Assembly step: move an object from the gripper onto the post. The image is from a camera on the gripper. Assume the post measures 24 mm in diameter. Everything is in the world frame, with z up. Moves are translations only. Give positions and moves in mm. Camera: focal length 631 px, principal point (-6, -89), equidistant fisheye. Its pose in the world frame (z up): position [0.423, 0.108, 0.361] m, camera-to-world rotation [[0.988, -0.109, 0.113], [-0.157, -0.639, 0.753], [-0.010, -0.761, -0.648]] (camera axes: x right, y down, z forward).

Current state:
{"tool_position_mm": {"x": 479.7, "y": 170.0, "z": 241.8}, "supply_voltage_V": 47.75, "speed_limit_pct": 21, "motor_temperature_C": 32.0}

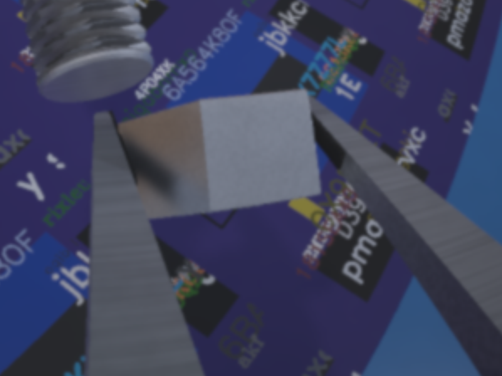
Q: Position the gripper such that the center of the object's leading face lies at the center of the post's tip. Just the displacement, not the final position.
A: {"x": -26.4, "y": 7.3, "z": 10.6}
